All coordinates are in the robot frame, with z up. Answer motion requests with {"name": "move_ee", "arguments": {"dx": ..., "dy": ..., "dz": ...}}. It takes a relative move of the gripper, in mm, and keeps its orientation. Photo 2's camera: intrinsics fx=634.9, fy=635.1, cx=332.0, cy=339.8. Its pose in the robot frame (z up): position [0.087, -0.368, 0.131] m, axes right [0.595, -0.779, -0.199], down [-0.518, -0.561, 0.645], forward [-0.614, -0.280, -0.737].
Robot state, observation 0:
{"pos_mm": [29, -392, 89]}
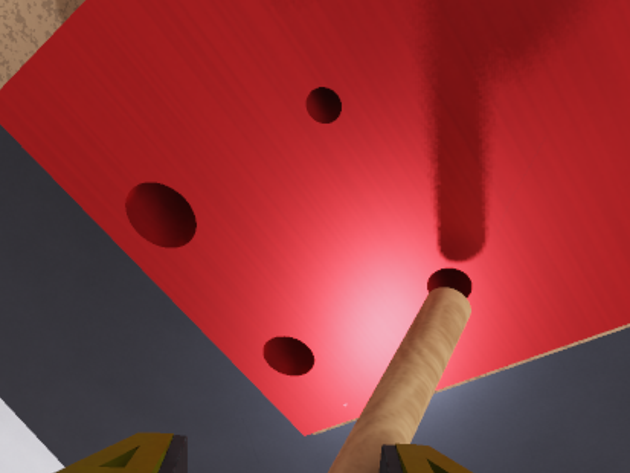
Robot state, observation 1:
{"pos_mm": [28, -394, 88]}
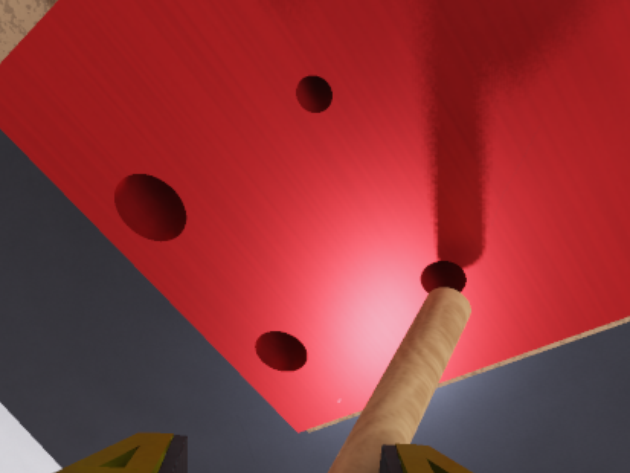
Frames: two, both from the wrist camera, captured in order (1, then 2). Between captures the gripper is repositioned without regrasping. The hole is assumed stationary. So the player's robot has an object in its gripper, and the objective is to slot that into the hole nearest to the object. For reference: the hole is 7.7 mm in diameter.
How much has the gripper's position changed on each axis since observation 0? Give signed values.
[-1, -2, -1]
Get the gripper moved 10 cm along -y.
{"name": "move_ee", "arguments": {"dx": 0, "dy": -100, "dz": 0}}
